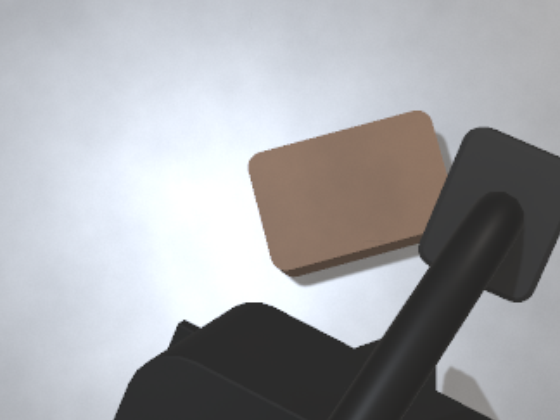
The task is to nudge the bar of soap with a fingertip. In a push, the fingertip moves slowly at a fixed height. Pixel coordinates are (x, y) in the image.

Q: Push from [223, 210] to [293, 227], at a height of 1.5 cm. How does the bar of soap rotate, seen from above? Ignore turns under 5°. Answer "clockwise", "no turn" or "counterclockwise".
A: counterclockwise

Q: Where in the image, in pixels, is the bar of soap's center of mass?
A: [354, 195]

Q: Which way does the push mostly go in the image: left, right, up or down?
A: right
